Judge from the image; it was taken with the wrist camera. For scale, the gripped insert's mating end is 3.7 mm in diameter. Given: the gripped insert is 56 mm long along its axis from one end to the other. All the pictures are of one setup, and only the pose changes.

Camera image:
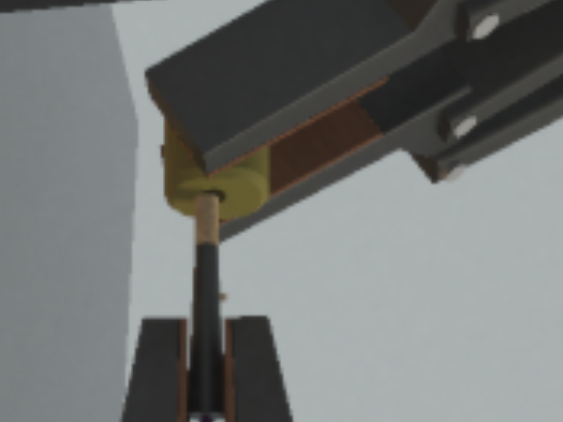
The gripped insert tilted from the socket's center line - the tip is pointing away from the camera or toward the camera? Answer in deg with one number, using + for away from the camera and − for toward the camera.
-8
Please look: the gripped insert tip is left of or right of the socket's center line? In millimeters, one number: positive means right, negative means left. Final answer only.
-1.0
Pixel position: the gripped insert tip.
(206, 198)
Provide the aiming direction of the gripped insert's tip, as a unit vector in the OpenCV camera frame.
[0.00, -0.95, 0.30]

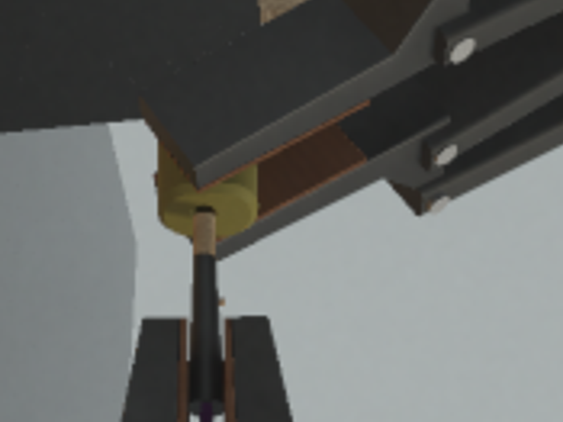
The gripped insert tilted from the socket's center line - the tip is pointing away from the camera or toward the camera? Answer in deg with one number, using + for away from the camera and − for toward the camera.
0
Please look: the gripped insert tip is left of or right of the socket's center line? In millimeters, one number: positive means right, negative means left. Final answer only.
0.0
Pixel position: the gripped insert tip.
(204, 218)
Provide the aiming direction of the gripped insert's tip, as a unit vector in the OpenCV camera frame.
[-0.01, -0.85, 0.53]

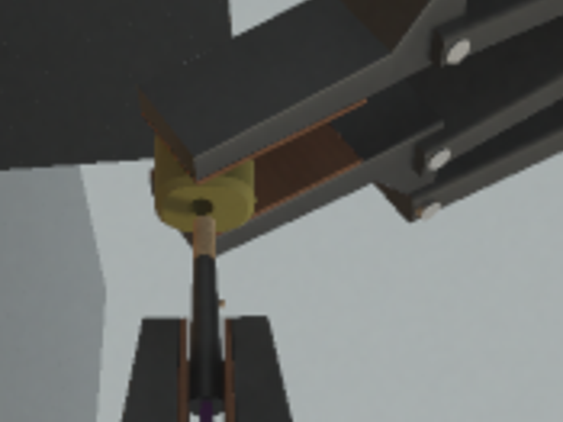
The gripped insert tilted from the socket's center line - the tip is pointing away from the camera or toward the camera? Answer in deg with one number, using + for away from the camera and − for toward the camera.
0
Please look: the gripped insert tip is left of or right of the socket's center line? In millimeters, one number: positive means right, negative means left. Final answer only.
0.4
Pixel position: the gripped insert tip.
(203, 222)
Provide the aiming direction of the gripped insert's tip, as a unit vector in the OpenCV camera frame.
[-0.01, -0.83, 0.56]

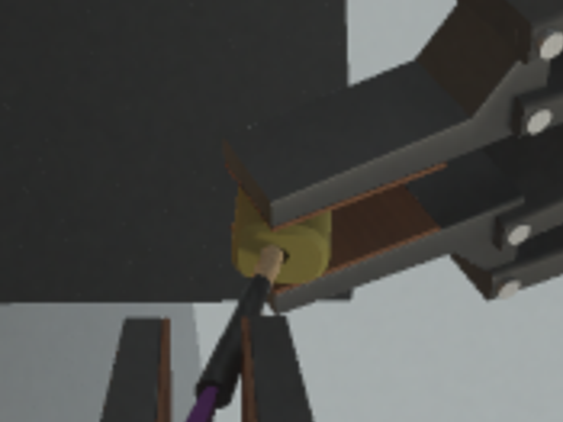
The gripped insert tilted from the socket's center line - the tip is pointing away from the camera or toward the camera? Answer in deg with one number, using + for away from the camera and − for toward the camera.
6
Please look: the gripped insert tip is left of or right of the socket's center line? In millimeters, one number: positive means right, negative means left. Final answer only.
-0.5
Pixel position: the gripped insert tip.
(273, 254)
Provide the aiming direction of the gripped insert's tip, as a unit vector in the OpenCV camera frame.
[0.30, -0.64, 0.71]

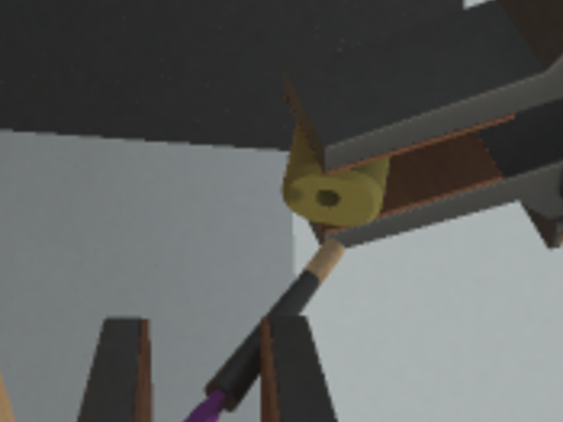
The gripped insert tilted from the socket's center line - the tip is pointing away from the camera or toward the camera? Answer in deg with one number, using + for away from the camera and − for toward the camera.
3
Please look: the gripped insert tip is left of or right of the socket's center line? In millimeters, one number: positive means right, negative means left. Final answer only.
2.8
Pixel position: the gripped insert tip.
(334, 247)
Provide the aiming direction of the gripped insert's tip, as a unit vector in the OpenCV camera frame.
[0.54, -0.67, 0.51]

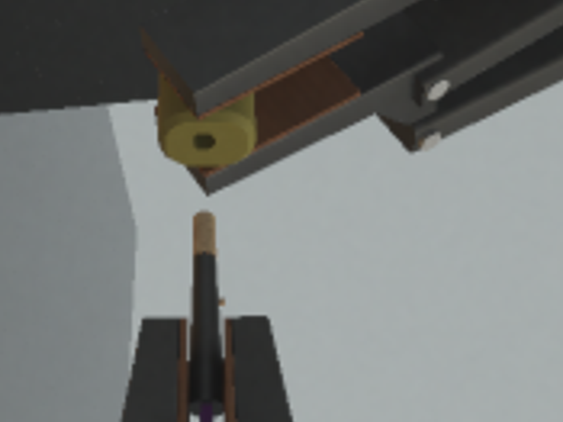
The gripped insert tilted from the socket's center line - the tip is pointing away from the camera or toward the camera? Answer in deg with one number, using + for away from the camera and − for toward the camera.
0
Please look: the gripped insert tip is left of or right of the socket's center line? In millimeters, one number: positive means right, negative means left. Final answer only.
0.0
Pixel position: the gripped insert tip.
(204, 217)
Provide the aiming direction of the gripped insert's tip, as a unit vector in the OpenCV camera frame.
[0.00, -0.85, 0.52]

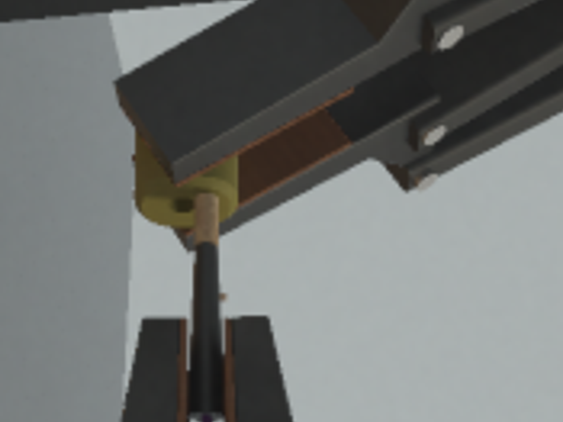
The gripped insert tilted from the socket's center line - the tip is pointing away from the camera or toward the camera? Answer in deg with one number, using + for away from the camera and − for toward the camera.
-10
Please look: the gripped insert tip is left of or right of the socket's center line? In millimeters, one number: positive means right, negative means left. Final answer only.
3.7
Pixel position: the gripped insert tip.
(206, 197)
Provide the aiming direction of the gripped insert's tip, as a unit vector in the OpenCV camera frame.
[0.00, -0.96, 0.29]

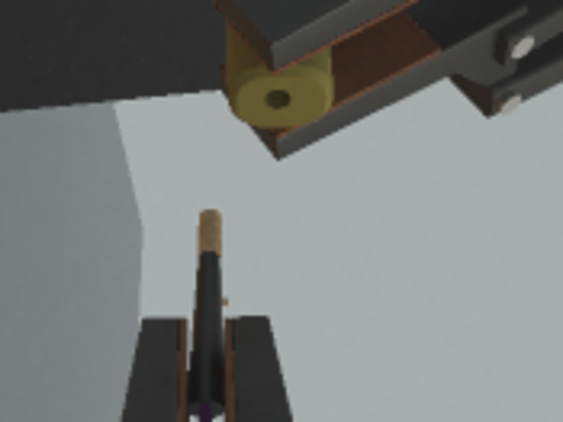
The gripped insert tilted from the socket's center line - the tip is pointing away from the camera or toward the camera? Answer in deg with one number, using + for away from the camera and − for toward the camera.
-1
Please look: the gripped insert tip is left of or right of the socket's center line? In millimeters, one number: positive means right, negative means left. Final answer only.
-11.2
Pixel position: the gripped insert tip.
(210, 215)
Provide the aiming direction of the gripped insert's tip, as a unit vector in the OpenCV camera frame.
[0.03, -0.87, 0.50]
